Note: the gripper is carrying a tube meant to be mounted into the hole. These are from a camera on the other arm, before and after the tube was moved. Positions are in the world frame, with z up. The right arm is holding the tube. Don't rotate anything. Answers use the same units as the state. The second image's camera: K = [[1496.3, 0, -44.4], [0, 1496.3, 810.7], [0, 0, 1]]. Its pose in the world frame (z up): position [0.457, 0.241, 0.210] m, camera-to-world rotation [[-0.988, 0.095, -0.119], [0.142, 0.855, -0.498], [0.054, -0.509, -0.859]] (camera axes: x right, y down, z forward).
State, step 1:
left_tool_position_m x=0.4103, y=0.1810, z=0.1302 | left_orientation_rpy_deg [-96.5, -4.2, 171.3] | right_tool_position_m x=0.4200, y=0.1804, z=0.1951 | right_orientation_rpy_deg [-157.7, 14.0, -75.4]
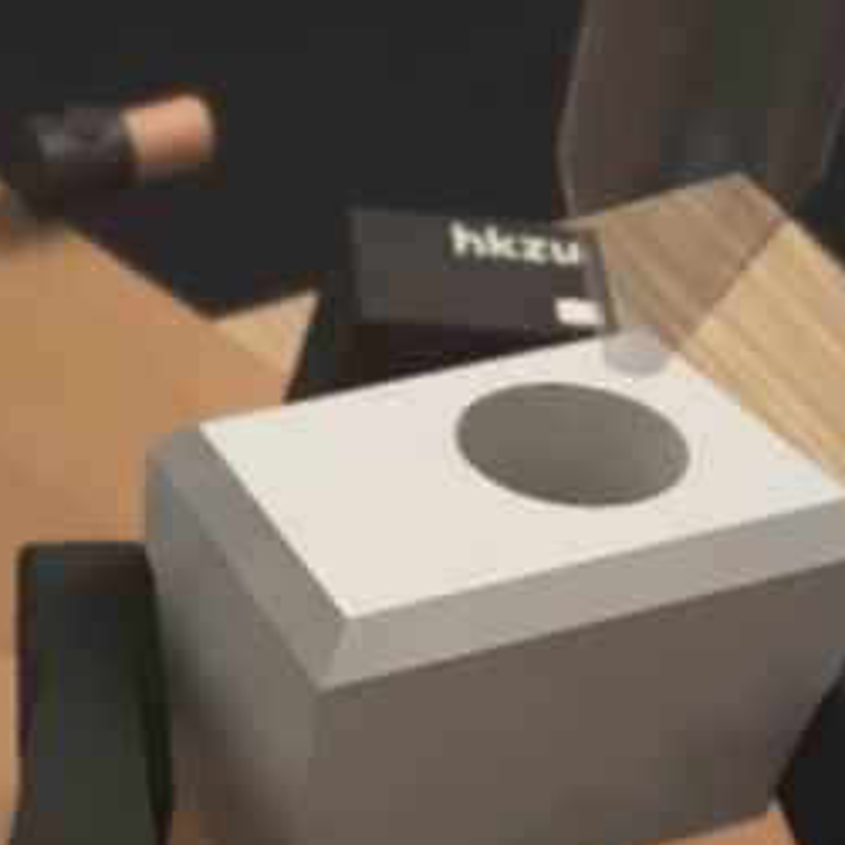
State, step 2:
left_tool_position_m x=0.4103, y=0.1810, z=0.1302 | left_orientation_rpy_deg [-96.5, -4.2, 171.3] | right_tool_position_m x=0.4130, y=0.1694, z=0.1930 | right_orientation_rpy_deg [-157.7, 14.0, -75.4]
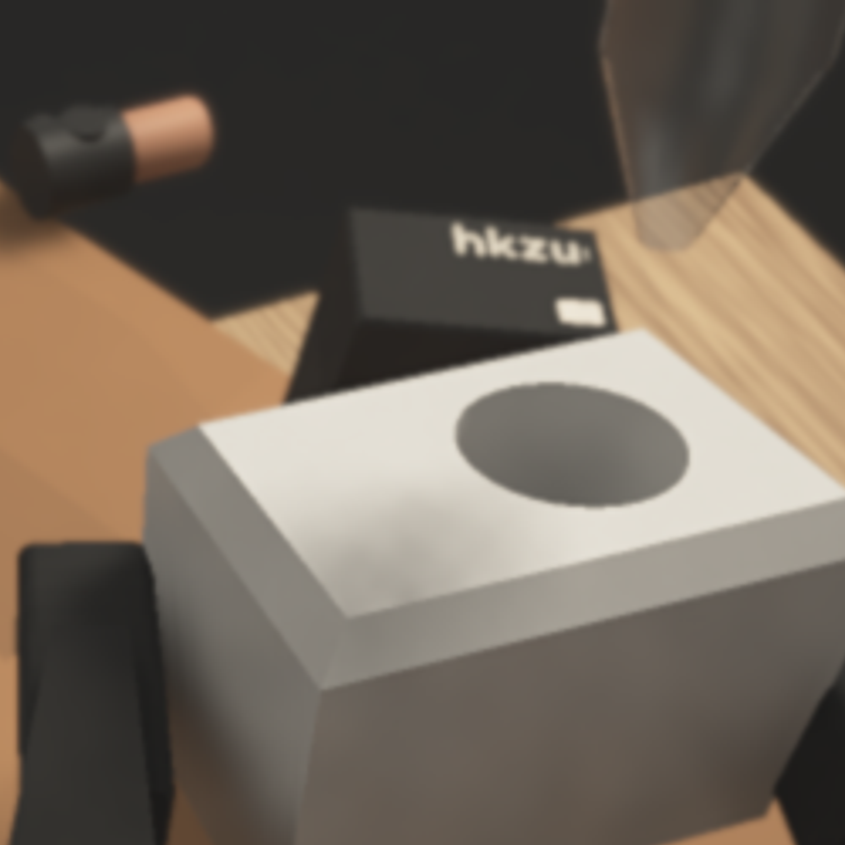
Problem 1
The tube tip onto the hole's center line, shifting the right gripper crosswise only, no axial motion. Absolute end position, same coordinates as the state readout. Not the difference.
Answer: x=0.4158, y=0.1704, z=0.1930
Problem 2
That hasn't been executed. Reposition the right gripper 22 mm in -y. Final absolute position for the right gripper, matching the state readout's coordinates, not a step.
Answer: x=0.4130, y=0.1474, z=0.1930
